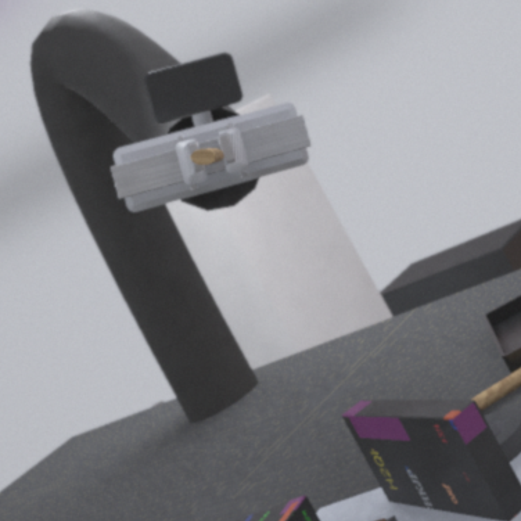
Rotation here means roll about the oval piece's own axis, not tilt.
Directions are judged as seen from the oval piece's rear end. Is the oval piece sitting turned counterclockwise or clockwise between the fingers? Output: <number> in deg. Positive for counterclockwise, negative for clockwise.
+17
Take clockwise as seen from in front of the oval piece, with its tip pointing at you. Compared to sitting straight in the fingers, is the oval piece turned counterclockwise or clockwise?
Clockwise
